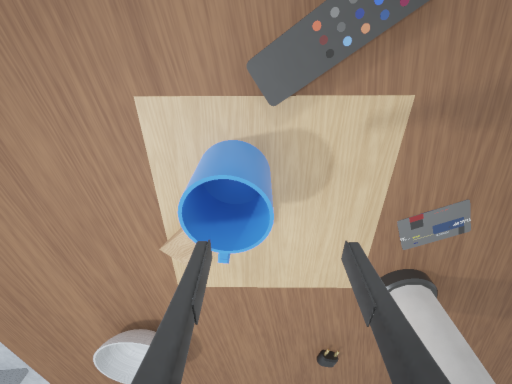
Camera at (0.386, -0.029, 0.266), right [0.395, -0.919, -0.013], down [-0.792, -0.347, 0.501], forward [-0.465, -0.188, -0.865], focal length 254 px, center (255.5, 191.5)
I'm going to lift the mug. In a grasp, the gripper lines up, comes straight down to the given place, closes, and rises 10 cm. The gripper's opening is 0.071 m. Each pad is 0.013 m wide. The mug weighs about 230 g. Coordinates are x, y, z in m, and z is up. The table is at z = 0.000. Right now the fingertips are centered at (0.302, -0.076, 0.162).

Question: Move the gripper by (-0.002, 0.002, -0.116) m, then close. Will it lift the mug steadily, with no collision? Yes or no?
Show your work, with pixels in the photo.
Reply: Open fingertips: (229, 163) and (304, 163)
Their height above the table: 0.047 m
Way in: a finger hits the mug at (223, 175).
Answer: No

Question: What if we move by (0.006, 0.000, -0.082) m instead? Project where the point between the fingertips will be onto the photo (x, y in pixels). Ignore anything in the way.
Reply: (274, 173)

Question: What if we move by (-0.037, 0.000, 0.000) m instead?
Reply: (250, 291)
